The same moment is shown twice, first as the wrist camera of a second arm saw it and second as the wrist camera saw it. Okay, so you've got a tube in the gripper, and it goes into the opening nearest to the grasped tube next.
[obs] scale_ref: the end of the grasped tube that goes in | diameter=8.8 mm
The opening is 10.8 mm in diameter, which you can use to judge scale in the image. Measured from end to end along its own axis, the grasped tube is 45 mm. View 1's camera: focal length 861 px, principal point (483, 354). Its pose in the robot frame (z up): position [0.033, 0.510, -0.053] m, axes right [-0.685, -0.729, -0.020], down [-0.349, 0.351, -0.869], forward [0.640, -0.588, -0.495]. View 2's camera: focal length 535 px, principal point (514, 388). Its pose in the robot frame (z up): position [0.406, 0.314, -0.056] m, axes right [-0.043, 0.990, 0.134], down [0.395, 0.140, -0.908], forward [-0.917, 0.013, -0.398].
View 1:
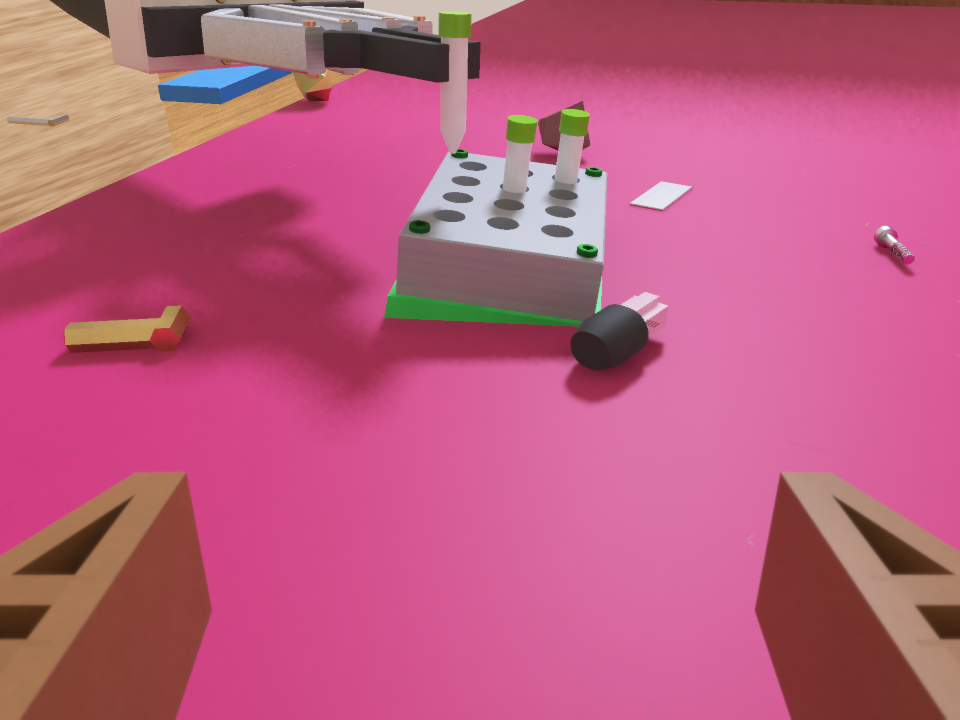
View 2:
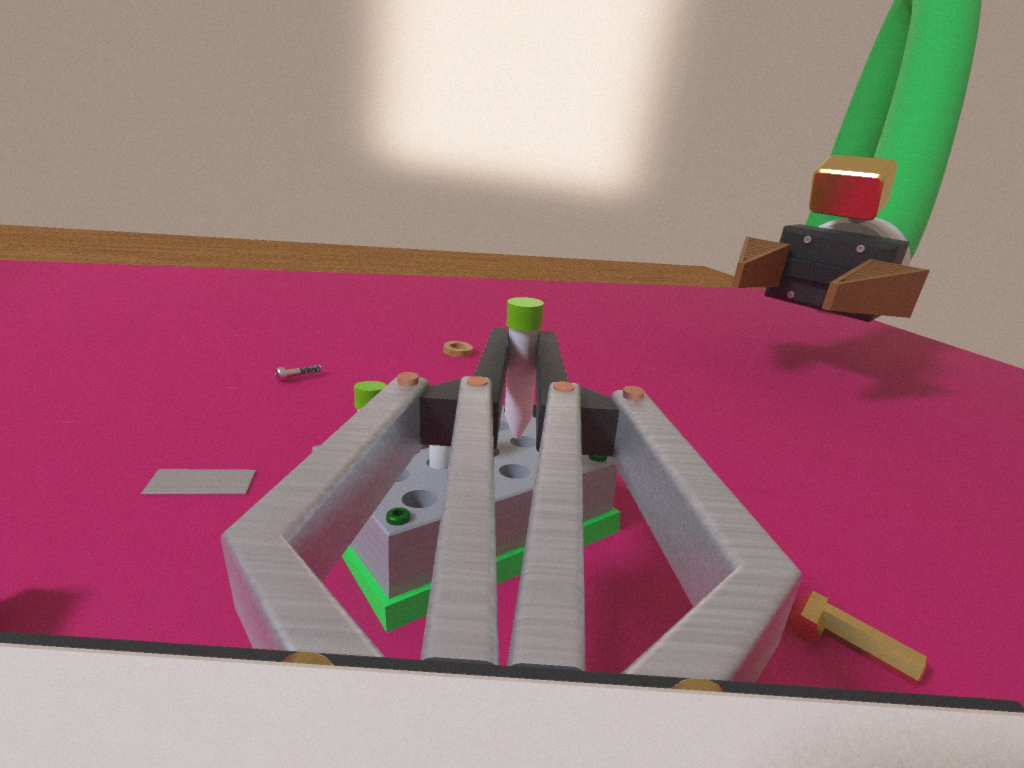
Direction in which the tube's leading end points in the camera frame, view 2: [-0.05, 0.91, 0.41]
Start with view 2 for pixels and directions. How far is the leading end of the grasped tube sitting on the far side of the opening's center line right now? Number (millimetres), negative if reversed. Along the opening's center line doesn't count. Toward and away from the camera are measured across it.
-4.5
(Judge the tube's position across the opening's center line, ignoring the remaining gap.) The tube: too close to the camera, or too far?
Too close
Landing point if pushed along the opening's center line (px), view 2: (514, 477)
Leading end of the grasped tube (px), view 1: (452, 152)
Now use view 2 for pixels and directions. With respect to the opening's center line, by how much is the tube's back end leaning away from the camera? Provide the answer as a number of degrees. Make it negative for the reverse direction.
-6
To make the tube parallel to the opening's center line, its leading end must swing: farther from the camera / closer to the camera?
Closer
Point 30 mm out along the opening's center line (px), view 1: (465, 111)
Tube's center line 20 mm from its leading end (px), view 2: (520, 380)
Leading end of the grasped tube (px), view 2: (517, 437)
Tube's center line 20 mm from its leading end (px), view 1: (453, 92)
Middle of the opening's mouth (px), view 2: (514, 471)
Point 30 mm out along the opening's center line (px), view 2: (520, 387)
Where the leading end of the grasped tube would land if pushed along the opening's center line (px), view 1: (449, 193)
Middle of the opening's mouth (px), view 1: (458, 197)
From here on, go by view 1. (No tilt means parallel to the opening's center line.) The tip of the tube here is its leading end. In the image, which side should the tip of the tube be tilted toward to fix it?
Left
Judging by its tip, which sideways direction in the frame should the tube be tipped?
Left
